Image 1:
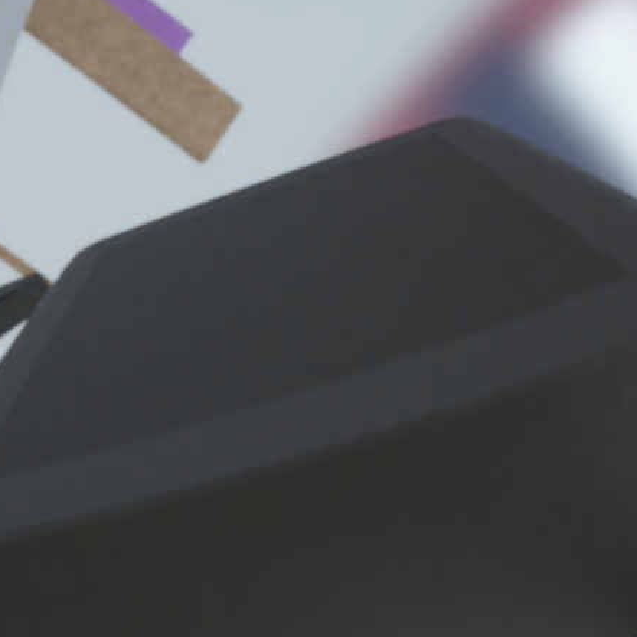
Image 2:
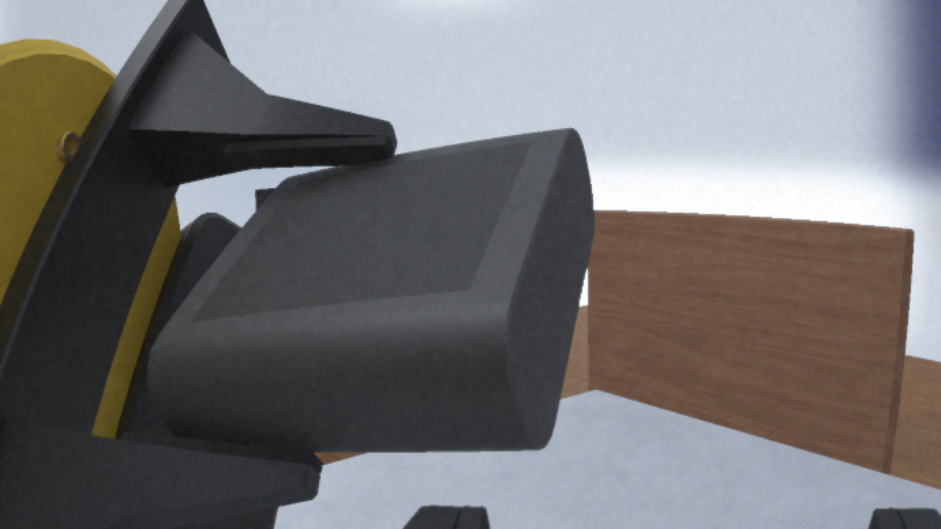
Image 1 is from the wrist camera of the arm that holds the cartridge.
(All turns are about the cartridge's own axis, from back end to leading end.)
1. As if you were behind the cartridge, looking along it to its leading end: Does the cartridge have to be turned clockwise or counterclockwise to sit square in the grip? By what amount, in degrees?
Clockwise, 20.3°
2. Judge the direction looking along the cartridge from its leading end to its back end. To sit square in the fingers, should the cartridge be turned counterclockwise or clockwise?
Counterclockwise
